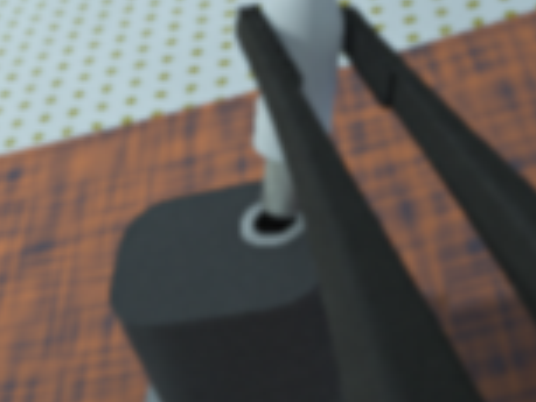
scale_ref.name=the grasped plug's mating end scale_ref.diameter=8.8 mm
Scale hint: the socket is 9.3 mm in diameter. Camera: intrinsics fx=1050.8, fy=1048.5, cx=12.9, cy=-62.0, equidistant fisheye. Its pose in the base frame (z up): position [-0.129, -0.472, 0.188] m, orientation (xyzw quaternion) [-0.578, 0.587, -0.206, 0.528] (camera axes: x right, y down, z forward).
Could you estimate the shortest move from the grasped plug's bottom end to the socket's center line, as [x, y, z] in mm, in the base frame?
[1.8, 2.5, 0.0]
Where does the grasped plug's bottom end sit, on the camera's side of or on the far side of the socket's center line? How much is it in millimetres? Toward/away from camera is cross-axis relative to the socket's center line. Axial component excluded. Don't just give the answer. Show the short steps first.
Tip at (282, 209), socket at (275, 219)
Gap along the axis ≈ 3.9 mm
Pushed straight in, it lands at (287, 223)
Its miss has a component of 7.8 px towards the camera
Scale that way ≈ 3.32 px/mm
Offset = 7.8 / 3.32 = 2.3 mm
Final answer: Camera's side, 2.3 mm
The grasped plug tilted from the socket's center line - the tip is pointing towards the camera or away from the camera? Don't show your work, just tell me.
Towards
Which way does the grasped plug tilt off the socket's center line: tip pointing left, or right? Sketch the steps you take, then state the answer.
Tip at (282, 209)
30 mm back along its center line: (300, 66)
If it were straight, that would be at (240, 86)
The difference has a component of 64.1 px right
At about 5.62 px/mm, that's 64.1 / 5.62 = 11.4 mm
Its upper end leans asin(11.4 / 30) = 22° that way, so its tip points left
Final answer: Left
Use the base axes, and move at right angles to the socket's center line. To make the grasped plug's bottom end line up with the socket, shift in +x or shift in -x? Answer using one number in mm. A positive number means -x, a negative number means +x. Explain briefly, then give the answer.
Move right ≈ -2.0 mm, along [0.25, -0.97, 0.00]
Move away from the camera ≈ 2.3 mm, along [0.97, 0.25, 0.00]
x: -2.0 × 0.25 + 2.3 × 0.97 = 1.7 mm
Final answer: -1.7
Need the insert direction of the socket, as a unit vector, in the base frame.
[0.00, 0.00, -1.00]
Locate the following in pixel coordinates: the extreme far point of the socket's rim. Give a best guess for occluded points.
(270, 205)
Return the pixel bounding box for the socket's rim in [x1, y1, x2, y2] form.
[252, 203, 298, 236]
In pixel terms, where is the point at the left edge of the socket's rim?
(252, 228)
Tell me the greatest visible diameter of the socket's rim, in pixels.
48 px
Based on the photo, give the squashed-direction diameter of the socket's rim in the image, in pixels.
30 px
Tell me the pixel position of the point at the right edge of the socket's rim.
(298, 211)
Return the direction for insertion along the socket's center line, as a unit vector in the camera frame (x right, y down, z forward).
[0.38, 0.85, 0.36]
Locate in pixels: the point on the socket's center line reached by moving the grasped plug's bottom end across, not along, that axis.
(270, 205)
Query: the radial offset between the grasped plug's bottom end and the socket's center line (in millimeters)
3.1 mm
